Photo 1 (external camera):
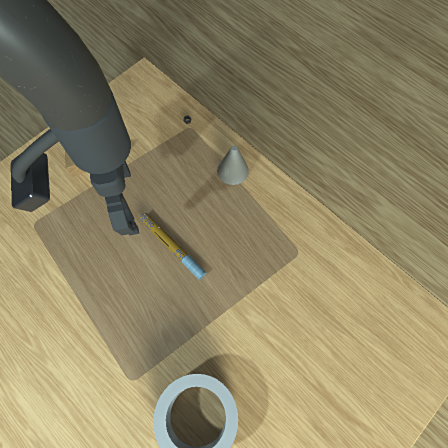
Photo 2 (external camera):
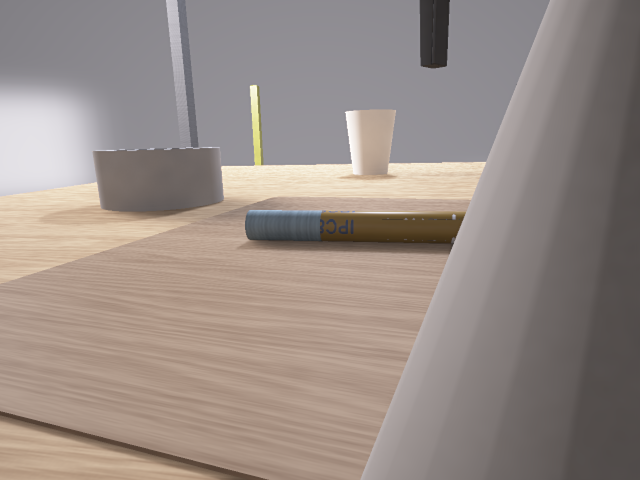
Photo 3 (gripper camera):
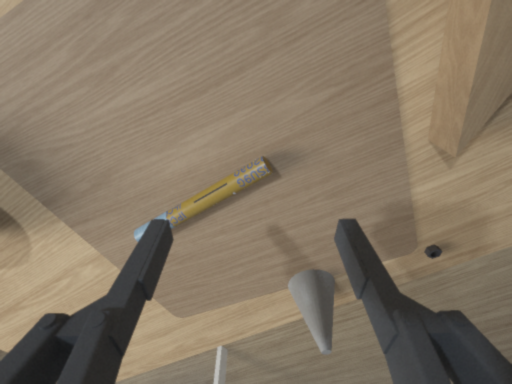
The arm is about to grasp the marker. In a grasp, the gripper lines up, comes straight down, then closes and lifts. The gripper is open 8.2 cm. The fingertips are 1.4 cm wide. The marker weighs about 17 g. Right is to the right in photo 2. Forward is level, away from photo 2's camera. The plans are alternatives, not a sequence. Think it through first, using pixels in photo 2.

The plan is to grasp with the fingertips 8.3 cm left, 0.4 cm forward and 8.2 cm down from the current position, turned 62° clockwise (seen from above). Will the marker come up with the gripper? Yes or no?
Open fingertips: [324, 248] and [357, 215]
Their height above the table: 0.7 cm
Way in: clear.
The fingers overlap it by 0.9 cm from their tips.
Width at the pads: 1.6 cm
Once gripped, the pads press on it head-on.
Weight: about 17 g
Center of mass: [379, 226], 1.8 cm horizontally from the middle of where it's gripped
The pads can hold that.
Answer: Yes

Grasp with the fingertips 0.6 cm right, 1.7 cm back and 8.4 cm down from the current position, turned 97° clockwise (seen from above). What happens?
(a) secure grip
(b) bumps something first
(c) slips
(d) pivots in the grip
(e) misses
Open fingertips: [490, 255] and [572, 225]
Their height above the table: 0.4 cm
Way in: clear.
The fingers overlap it by 1.2 cm from their tips.
They meet a corner or a slope.
That's too steep for friction to hold.
Answer: c

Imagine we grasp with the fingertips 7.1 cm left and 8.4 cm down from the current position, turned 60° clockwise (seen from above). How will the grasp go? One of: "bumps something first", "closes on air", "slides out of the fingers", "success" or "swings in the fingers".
Open fingertips: [356, 254] and [378, 218]
Their height above the table: 0.5 cm
Way in: clear.
The fingers overlap it by 1.1 cm from their tips.
Width at the pads: 1.6 cm
Once gripped, the pads press on it head-on.
Weight: about 17 g
Center of mass: [379, 226], 0.5 cm horizontally from the middle of where it's gripped
The pads can hold that.
Answer: success

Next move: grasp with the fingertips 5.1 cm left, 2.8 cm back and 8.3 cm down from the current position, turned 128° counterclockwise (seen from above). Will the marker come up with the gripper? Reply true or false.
Open fingertips: [437, 273] and [410, 226]
Their height above the table: 0.6 cm
Way in: clear.
The fingers overlap it by 1.0 cm from their tips.
Width at the pads: 2.1 cm
Once gripped, the pads press on it head-on.
Weight: about 17 g
Center of mass: [379, 226], 1.7 cm horizontally from the middle of where it's gripped
The pads can hold that.
Answer: true

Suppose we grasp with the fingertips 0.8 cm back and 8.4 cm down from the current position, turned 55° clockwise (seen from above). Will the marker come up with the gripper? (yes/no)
Open fingertips: [548, 257] and [494, 218]
Their height above the table: 0.5 cm
Way in: clear.
The fingers overlap it by 1.2 cm from their tips.
Width at the pads: 1.5 cm
Once gripped, the pads press on it head-on.
Weight: about 17 g
Center of mass: [379, 226], 6.7 cm horizontally from the middle of where it's gripped
The pads can hold that.
Answer: yes
